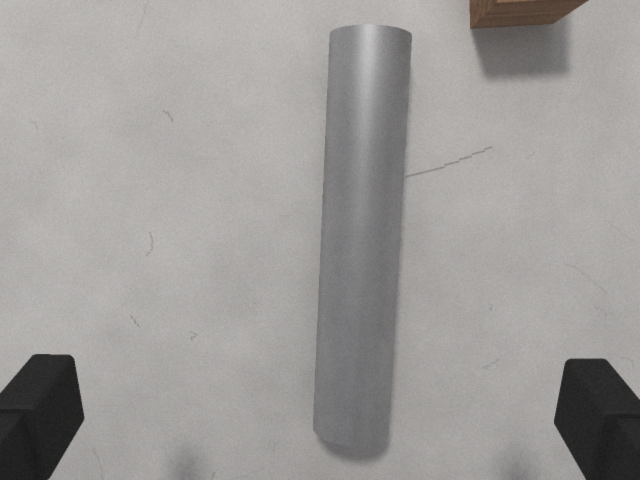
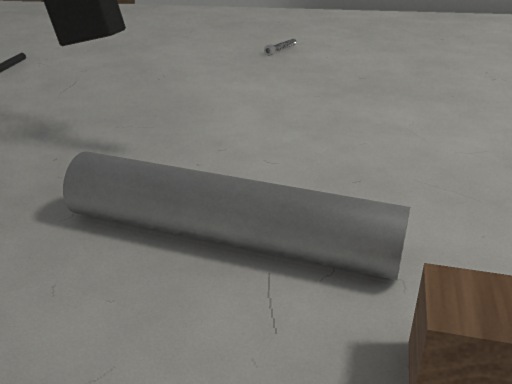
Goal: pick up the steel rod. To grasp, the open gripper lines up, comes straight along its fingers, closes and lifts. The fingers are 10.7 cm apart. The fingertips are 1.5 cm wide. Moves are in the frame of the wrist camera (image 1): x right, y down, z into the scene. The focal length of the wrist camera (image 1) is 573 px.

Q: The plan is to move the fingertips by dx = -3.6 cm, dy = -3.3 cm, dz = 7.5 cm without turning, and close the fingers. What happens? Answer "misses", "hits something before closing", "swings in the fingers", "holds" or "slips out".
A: hits something before closing

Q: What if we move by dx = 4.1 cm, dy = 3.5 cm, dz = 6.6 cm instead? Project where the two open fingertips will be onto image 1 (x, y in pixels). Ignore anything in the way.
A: [282, 441] and [597, 444]
